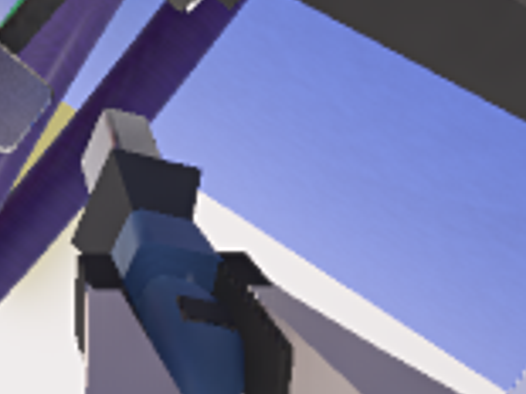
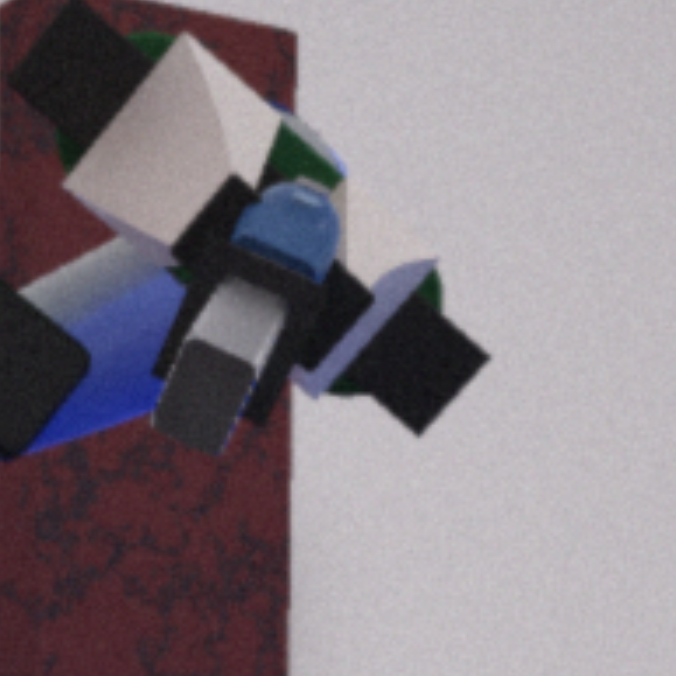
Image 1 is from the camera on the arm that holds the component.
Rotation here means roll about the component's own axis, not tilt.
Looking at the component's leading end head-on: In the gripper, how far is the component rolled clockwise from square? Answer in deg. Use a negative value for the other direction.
-17
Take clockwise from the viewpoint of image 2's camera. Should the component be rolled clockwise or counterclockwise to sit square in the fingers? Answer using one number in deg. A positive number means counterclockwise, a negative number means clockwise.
-17
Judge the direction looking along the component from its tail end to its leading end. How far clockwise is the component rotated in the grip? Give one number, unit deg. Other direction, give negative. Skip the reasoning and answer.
17
